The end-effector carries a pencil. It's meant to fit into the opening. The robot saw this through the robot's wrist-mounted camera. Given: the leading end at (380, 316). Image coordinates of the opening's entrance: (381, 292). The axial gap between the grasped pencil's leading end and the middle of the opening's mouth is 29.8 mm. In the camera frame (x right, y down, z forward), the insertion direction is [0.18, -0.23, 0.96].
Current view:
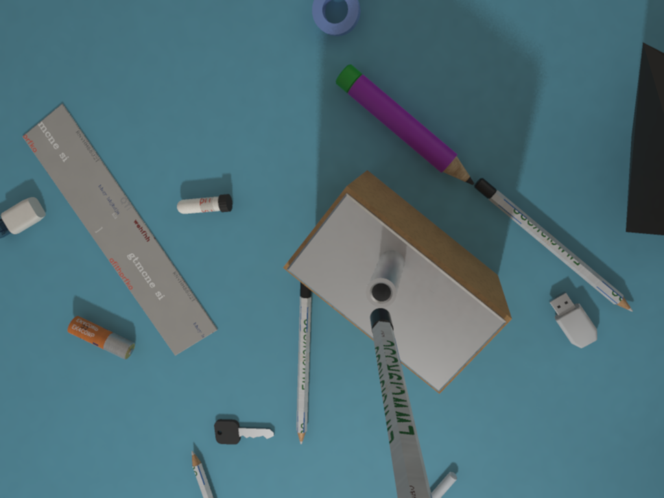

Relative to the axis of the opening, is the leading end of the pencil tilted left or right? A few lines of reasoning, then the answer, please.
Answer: Leading end at (380, 316)
50 mm back along its center line: (392, 380)
If it were straight, that would be at (363, 369)
The difference has a component of 31.1 px right
At about 3.21 px/mm, that's 31.1 / 3.21 = 9.7 mm
Its tail end leans asin(9.7 / 50) = 11° that way, so its leading end points left
=> left

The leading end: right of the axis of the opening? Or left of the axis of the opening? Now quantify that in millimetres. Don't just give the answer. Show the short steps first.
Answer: Leading end at (380, 316), opening at (381, 292)
Gap along the axis ≈ 29.8 mm
Pushed straight in, it lands at (387, 294)
Its miss has a component of 6.1 px right
Scale that way ≈ 2.27 px/mm
Offset = 6.1 / 2.27 = 2.7 mm
=> right, 2.7 mm

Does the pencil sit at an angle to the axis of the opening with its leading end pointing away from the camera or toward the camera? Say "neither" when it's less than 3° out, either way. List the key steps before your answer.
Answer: Leading end at (380, 316)
50 mm back along its center line: (392, 380)
If it were straight, that would be at (363, 369)
The difference has a component of 2.2 px away from the camera
At about 2.91 px/mm, that's 2.2 / 2.91 = 0.8 mm
Its tail end leans asin(0.8 / 50) = 1° that way, so its leading end points toward the camera
=> neither
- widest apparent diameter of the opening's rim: 20 px
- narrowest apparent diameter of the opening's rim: 18 px
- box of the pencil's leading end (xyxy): [372, 309, 388, 323]
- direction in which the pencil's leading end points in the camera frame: [0.00, -0.30, 0.96]
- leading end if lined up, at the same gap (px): (373, 315)
